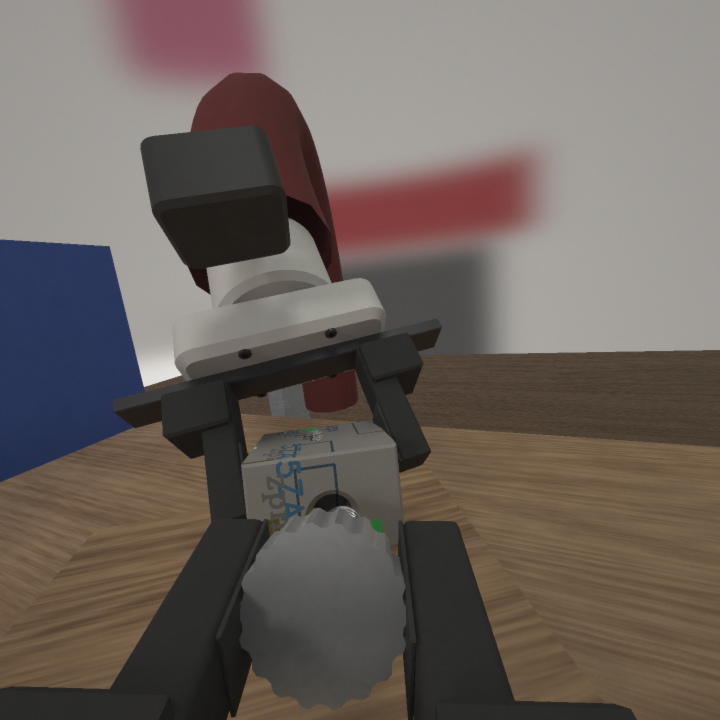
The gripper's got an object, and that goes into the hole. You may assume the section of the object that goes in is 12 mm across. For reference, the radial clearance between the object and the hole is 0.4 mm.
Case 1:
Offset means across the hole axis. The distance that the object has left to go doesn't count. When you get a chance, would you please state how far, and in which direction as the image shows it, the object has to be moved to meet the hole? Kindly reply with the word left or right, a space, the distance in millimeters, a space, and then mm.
left 3 mm

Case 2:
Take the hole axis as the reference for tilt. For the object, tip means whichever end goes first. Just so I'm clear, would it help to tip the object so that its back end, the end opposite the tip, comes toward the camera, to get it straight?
No

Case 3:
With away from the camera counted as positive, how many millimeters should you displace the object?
1 mm

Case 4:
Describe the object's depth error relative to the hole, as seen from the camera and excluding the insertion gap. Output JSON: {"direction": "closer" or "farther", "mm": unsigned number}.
{"direction": "closer", "mm": 1}

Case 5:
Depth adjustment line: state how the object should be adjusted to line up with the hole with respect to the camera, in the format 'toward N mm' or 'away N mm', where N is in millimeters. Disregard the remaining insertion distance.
away 1 mm

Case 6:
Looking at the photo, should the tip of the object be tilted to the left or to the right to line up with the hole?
To the left.

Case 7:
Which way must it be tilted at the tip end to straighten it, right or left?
left

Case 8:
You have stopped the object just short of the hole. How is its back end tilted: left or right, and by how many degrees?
Left, 8.3°
